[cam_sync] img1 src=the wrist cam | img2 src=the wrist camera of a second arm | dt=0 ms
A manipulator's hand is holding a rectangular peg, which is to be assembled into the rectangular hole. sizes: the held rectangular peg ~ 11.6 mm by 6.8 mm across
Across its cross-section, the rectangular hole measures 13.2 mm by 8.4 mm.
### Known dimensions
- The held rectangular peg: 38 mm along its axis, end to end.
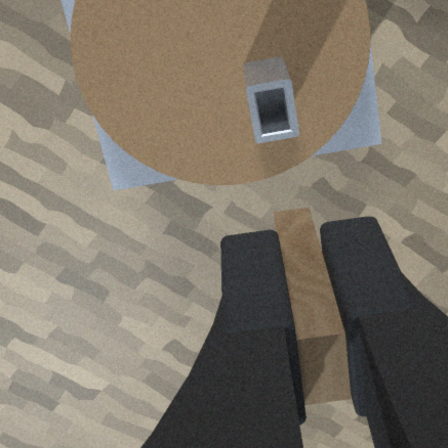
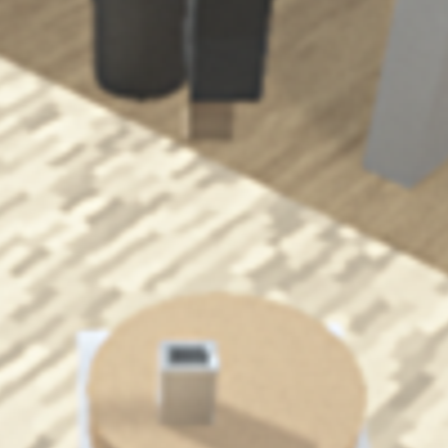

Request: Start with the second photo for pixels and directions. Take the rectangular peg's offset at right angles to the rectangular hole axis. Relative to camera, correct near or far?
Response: Near

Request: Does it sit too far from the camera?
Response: Yes.

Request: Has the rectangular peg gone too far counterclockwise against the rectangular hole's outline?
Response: No

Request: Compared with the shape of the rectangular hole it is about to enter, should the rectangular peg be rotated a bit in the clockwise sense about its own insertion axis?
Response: No

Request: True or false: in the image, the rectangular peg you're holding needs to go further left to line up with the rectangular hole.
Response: True

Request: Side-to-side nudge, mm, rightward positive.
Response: -1.4 mm

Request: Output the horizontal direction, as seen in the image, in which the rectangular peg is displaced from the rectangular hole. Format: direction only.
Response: right
